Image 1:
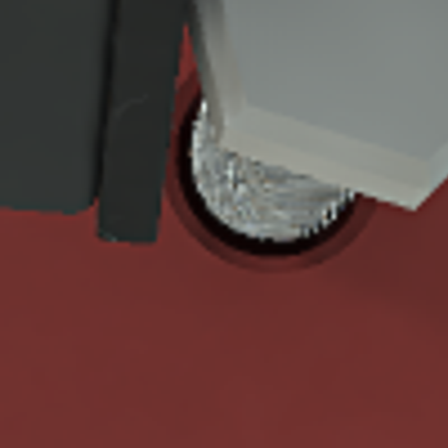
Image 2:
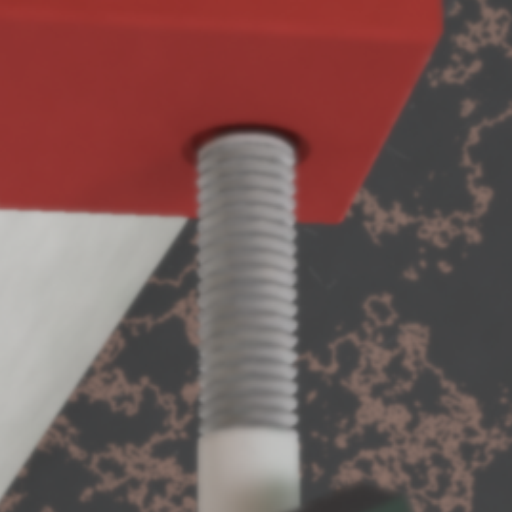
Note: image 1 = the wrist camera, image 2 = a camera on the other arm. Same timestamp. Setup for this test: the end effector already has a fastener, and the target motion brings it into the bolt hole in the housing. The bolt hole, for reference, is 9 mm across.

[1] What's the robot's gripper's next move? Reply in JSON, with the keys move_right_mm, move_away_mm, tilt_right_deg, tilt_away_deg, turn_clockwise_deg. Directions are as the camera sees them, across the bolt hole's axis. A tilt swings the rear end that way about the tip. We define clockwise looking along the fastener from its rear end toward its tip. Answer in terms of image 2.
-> {"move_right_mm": 0.0, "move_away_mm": 0.0, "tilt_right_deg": 0, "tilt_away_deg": 0, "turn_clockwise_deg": 0}
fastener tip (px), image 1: [274, 155]
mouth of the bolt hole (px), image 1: [273, 155]
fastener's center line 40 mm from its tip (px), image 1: [362, 6]
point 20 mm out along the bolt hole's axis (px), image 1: [311, 91]
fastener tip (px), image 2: [245, 152]
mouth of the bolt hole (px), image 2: [245, 151]
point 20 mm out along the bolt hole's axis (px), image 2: [247, 387]
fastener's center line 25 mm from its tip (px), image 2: [248, 451]
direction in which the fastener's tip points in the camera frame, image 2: [-0.01, -0.98, 0.20]
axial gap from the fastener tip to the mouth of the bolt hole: 0.2 mm
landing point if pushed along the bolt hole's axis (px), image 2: [245, 151]
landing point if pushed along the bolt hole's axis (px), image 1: [273, 155]
